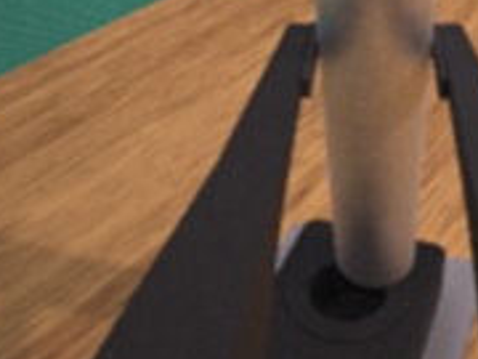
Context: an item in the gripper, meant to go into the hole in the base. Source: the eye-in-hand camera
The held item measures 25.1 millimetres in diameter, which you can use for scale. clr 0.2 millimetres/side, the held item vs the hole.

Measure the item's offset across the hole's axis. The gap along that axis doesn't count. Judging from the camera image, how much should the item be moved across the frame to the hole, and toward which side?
9 mm toward the left

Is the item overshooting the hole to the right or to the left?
right

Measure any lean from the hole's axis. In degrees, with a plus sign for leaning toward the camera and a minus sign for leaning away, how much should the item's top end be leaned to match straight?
-12°

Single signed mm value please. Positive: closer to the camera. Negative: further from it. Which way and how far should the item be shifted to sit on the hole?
11

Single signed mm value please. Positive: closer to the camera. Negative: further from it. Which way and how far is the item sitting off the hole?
-11
